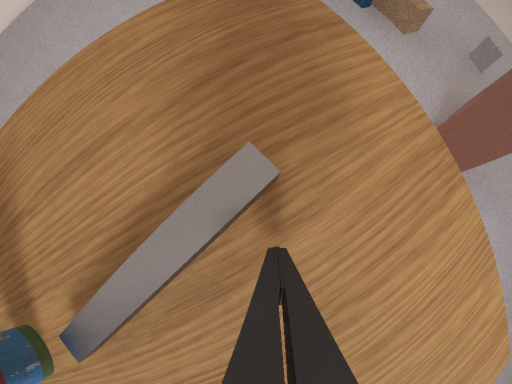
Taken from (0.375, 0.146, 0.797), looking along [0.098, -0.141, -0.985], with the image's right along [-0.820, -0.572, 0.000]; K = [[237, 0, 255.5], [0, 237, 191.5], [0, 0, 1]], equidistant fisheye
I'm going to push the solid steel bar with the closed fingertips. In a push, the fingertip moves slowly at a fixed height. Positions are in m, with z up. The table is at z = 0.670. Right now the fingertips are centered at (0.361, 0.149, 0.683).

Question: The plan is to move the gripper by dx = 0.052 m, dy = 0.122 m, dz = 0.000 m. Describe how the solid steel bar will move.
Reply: It slides along with almost no turn.
